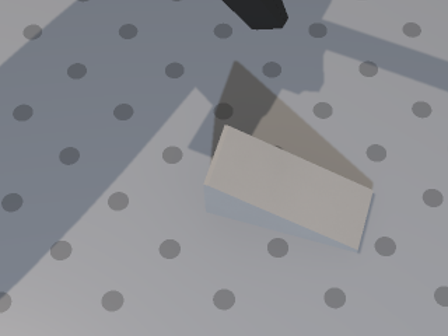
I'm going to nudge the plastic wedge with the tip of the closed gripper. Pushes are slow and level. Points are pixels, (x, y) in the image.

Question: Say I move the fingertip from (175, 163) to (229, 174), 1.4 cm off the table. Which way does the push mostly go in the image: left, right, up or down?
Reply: right

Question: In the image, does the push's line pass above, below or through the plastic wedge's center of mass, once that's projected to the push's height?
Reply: Through it

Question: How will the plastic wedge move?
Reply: It slides along with almost no turn.
